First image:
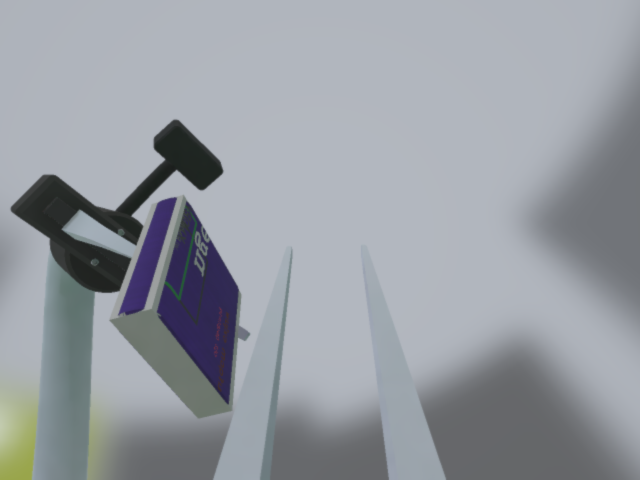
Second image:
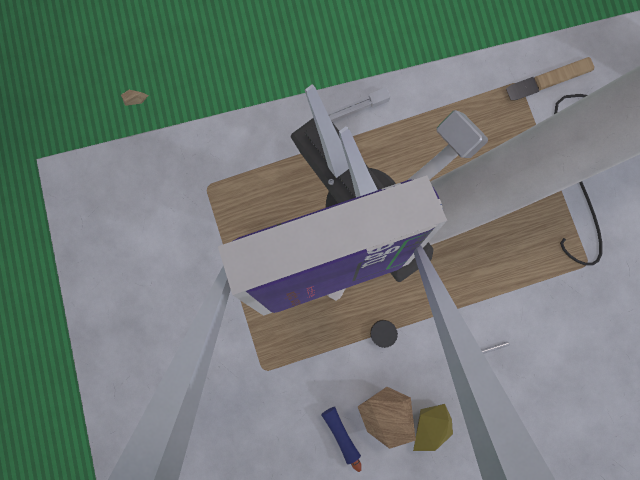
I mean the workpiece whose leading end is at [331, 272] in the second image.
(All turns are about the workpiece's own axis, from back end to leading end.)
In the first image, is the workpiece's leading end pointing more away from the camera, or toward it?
toward

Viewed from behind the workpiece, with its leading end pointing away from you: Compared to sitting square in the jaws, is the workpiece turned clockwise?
no

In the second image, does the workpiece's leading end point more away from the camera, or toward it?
away
